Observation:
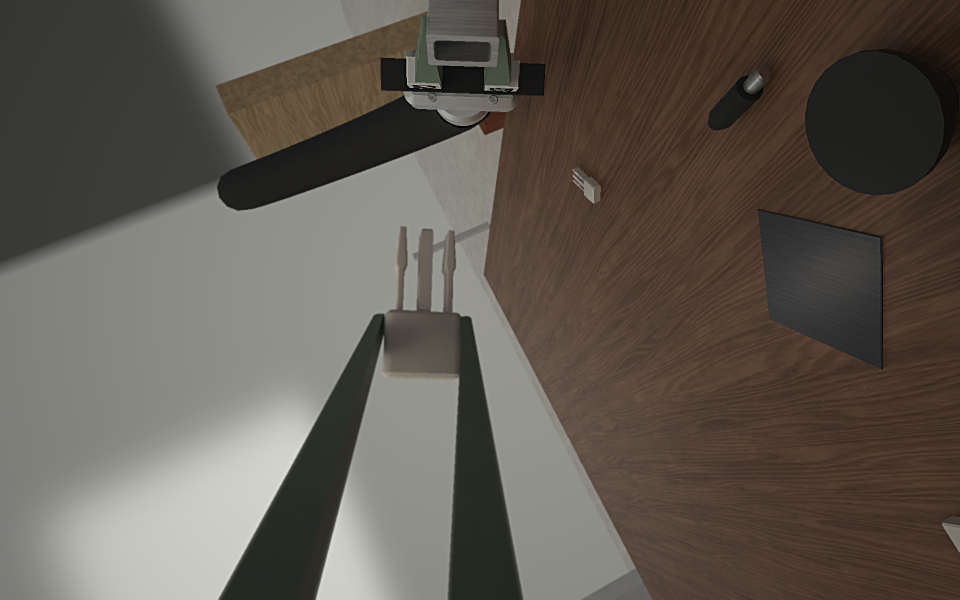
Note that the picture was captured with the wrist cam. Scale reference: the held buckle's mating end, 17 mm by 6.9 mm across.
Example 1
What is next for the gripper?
Swing the held buckle's back end 9° nearer to the camera, pivoting on its leading end. Turn it 11° anticlockwise, as seen from its back end. Move the held buckle 8 mm to the right and 7 mm nearer to the camera. Then guide it straight in.
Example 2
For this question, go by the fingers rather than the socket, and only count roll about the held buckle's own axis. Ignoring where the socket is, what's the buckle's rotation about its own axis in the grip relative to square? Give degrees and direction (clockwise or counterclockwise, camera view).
11° clockwise
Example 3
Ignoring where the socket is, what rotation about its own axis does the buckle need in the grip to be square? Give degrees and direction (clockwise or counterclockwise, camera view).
11° counterclockwise
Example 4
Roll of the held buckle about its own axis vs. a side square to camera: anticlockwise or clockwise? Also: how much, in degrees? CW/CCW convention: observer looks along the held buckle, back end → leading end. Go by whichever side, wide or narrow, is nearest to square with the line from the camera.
6° clockwise
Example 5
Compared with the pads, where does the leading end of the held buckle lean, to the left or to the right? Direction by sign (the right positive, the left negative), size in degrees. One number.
-1
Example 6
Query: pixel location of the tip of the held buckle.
(426, 232)
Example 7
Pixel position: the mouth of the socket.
(462, 51)
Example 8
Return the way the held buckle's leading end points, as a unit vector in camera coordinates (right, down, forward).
[0.01, -0.98, 0.21]
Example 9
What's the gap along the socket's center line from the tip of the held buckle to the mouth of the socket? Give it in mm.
61 mm
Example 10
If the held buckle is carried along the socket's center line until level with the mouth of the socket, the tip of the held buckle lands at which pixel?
(435, 65)
